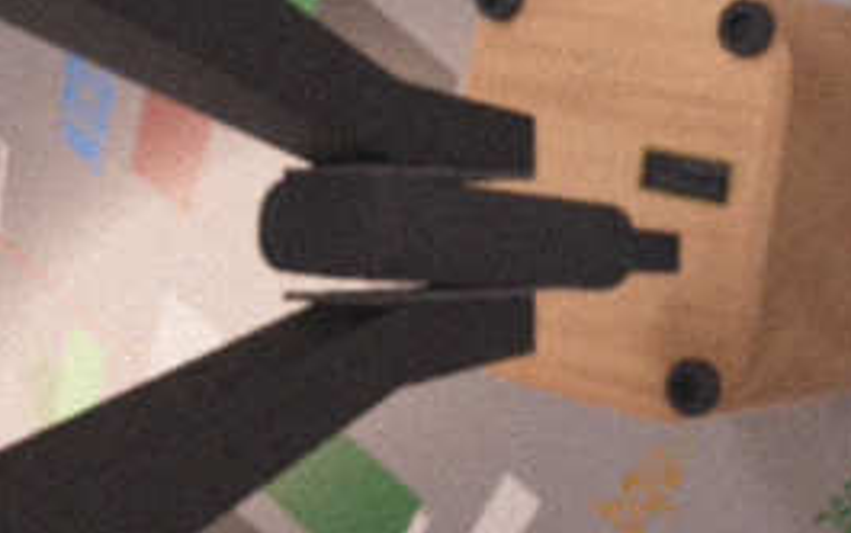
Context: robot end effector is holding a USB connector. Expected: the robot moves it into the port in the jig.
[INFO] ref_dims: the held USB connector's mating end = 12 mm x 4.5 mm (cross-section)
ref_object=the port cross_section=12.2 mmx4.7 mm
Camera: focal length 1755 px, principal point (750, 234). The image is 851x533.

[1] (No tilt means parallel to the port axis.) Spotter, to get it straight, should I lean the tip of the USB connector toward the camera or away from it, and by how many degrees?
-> Toward the camera, 2°
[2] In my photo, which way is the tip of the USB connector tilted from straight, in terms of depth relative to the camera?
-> Away from the camera
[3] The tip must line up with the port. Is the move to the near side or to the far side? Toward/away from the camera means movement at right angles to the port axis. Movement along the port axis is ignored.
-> Far side
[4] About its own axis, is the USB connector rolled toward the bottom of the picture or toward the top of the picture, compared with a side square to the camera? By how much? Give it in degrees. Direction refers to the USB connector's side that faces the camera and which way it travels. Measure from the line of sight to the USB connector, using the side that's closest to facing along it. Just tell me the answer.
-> 4 degrees up
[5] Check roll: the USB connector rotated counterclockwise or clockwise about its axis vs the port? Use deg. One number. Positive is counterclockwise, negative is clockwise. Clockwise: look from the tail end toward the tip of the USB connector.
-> 10
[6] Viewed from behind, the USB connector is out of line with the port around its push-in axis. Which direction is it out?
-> Counterclockwise
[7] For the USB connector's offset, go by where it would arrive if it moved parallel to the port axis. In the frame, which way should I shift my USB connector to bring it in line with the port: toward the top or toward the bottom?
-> top
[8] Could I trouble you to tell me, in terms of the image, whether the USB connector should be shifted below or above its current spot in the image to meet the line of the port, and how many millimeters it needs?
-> Above, 8.6 mm
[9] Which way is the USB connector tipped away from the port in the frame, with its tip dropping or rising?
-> dropping
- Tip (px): (634, 253)
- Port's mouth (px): (685, 176)
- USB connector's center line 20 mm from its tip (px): (520, 242)
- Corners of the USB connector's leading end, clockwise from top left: (588, 232), (682, 232), (681, 274), (587, 273)
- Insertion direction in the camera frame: [0.53, 0.00, 0.85]
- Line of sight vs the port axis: 34 degrees
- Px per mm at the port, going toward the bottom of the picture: 8.8
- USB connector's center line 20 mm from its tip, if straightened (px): (513, 255)
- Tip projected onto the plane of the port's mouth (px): (703, 252)
